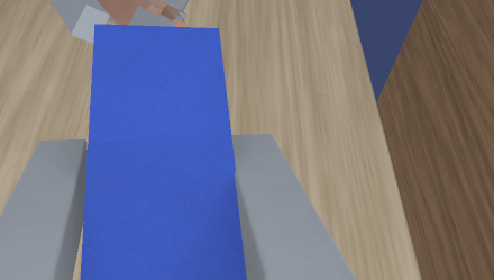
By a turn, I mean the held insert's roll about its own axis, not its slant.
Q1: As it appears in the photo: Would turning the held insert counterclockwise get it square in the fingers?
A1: yes
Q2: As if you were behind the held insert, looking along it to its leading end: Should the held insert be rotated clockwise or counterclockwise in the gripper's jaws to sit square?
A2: counterclockwise
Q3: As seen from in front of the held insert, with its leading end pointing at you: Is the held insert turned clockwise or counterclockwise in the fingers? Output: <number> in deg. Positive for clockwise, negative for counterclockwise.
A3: -6
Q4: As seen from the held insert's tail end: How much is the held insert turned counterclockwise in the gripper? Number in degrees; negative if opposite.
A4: -6
